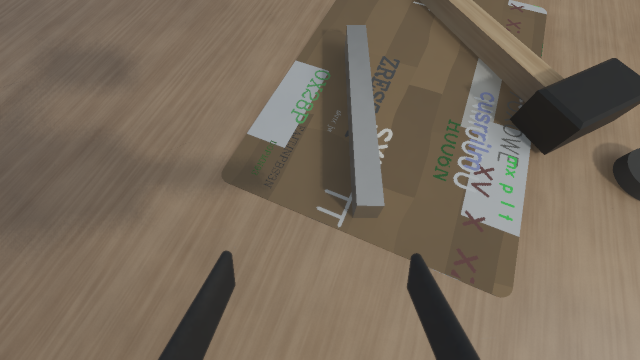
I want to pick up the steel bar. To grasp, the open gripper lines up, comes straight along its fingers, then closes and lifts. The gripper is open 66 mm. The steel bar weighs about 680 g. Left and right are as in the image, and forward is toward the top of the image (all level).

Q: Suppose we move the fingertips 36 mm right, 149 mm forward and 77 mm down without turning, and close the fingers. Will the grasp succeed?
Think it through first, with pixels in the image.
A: Open fingertips: (324, 103) and (400, 103)
Their height above the table: 11 mm
Way in: clear.
The fingers overlap it by 29 mm from their tips.
Width at the pads: 18 mm
Once gripped, the pads press on it head-on.
Weight: about 680 g
Center of mass: (360, 109)
The pads can hold that.
Answer: Yes
